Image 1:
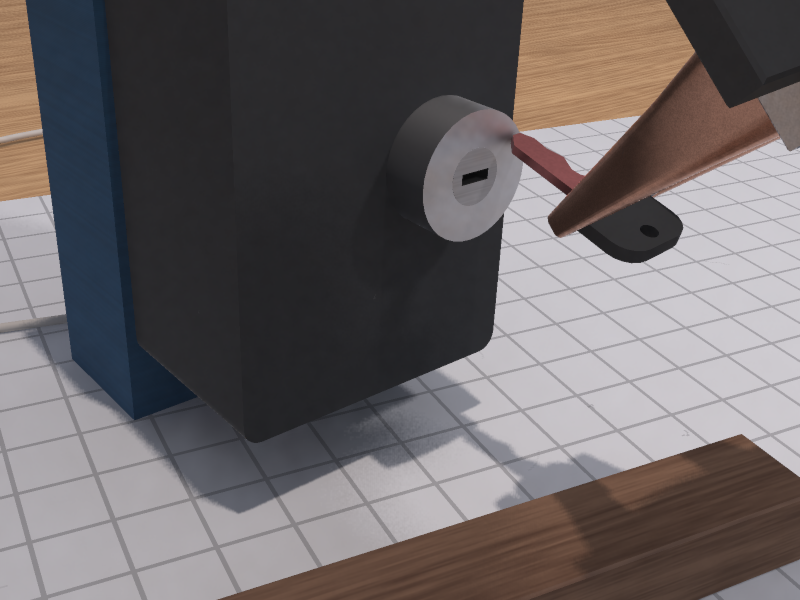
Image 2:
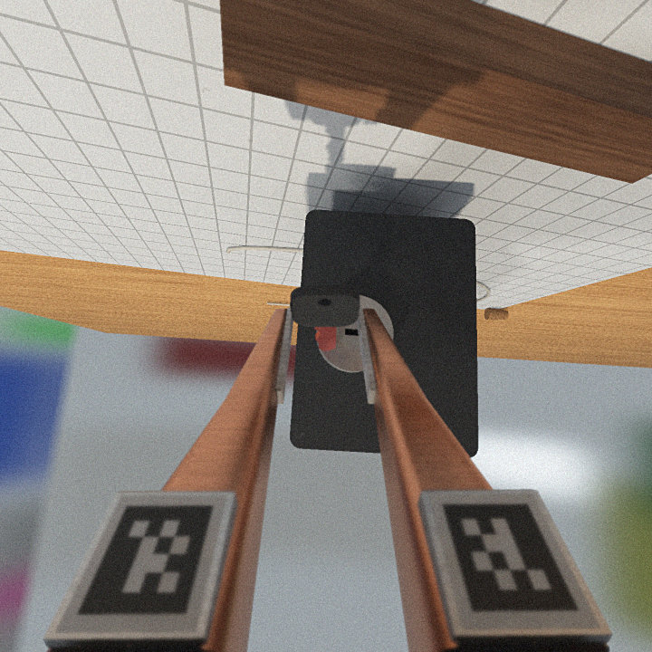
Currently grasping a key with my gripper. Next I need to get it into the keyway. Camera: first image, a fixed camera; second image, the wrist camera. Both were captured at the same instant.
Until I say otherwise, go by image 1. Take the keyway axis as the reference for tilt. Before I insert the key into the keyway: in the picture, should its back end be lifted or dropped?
Lifted

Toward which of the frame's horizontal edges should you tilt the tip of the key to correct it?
Toward the bottom edge

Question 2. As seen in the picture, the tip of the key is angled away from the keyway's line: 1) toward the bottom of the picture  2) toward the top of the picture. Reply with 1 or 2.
2

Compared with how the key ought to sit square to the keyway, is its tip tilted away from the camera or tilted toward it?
Toward it

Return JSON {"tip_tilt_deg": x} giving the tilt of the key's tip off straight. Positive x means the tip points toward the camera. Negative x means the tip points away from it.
{"tip_tilt_deg": 9}

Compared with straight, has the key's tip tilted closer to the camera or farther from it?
Closer to the camera.

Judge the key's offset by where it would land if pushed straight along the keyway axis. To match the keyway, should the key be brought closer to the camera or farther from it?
Closer

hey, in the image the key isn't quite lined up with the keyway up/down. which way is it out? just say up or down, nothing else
up
